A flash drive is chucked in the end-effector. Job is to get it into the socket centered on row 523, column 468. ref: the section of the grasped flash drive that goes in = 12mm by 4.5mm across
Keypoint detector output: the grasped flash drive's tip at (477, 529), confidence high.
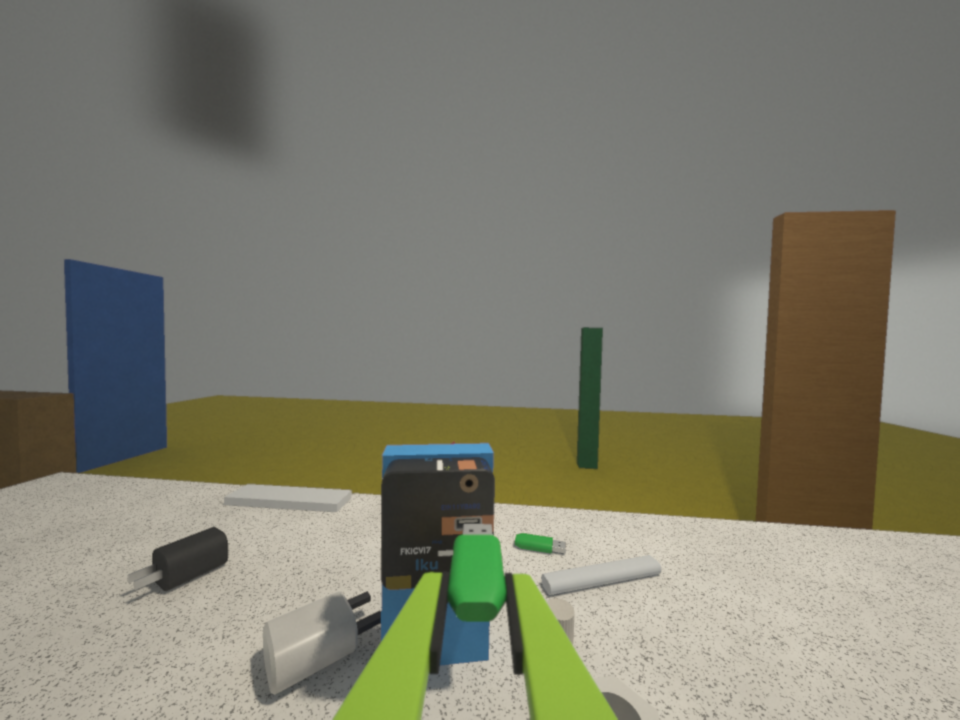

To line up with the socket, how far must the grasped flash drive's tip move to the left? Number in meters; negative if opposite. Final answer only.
+0.0037
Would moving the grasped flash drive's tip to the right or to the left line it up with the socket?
left
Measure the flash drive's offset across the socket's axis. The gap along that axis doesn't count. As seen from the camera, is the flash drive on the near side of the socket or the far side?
near
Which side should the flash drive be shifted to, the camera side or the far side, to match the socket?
The far side, 14.9 mm.
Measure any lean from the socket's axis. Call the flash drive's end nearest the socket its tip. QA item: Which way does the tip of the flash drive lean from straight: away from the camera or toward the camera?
The tip leans 3.2° away from the camera.
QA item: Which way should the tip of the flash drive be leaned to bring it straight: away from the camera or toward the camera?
The tip should be leaned 3.2° toward the camera.
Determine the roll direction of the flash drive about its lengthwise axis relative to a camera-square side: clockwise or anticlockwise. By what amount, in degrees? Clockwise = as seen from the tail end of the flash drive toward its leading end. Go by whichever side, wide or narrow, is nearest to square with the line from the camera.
0.0°
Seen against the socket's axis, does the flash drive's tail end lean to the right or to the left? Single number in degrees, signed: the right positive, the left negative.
-7.0
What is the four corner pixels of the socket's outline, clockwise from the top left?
(456, 519), (480, 518), (480, 527), (456, 529)
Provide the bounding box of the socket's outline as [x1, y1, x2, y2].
[456, 518, 480, 529]
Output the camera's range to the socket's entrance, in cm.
19.9 cm
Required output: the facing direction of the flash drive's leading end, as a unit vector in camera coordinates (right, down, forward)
[0.00, -0.02, 1.00]
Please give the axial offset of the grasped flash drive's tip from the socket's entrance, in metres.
0.0330
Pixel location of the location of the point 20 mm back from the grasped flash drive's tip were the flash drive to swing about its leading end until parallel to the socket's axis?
(484, 558)
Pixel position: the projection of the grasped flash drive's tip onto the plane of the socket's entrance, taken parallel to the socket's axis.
(469, 495)
